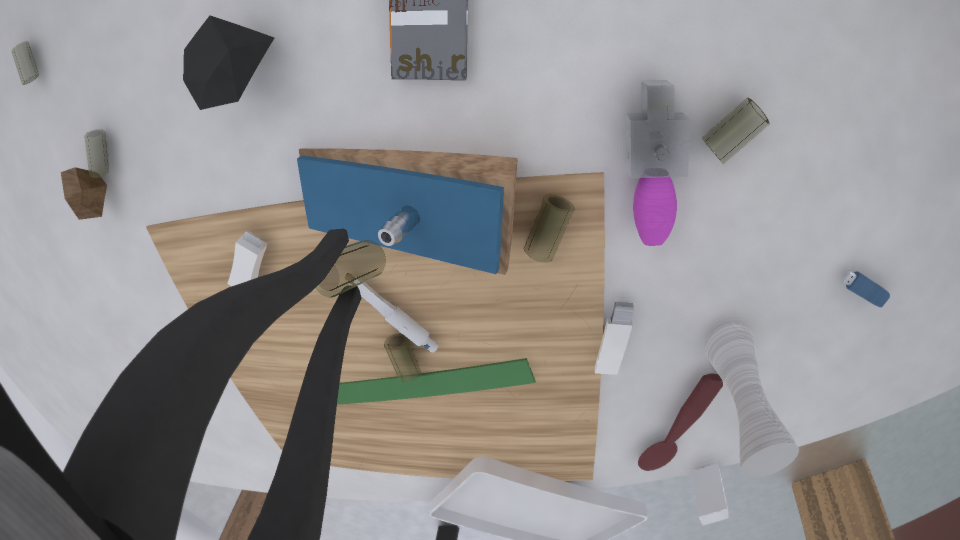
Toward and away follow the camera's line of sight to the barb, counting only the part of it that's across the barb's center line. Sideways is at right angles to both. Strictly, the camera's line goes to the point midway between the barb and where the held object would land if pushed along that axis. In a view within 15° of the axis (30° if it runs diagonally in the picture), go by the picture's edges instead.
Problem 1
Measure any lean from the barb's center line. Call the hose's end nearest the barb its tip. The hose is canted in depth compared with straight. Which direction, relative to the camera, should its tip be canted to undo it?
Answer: Toward the camera
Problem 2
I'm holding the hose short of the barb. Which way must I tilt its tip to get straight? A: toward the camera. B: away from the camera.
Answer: A
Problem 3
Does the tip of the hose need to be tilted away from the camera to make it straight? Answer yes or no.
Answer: no
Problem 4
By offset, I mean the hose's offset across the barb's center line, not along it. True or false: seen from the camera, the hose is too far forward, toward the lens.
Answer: False
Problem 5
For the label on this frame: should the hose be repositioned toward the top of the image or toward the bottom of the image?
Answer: Top
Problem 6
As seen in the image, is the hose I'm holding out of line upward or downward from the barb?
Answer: downward
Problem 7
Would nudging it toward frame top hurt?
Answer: No
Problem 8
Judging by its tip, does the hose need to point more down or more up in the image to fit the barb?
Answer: up
